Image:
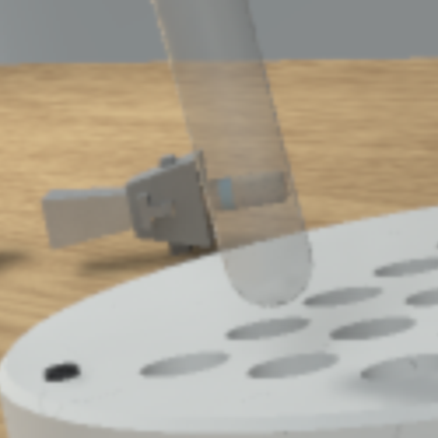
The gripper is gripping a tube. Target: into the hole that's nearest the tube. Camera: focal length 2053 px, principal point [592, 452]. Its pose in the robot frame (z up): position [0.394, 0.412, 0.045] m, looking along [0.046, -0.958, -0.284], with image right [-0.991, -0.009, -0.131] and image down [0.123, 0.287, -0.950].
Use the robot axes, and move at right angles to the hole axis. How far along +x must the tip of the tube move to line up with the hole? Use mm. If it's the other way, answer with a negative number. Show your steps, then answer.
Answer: Move right ≈ 0.3 mm, along [-0.98, -0.19, 0.00]
Move farther from the camera ≈ 2.1 mm, along [0.19, -0.98, 0.00]
x: 0.3 × -0.98 + 2.1 × 0.19 = 0.1 mm
Answer: 0.1

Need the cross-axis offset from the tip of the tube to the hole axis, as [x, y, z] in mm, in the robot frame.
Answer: [0.1, -2.1, 0.0]

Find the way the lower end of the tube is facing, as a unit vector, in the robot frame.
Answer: [-0.08, -0.01, -1.00]
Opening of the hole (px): [293, 365]
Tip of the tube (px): [279, 304]
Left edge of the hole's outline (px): [246, 373]
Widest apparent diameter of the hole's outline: 95 px
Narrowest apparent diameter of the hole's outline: 21 px
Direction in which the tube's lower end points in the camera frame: [0.21, 0.93, 0.29]
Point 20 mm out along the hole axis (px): [266, 216]
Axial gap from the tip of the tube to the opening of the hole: 8.8 mm
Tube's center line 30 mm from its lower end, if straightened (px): [238, 72]
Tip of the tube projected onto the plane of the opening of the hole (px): [291, 369]
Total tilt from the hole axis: 4 degrees
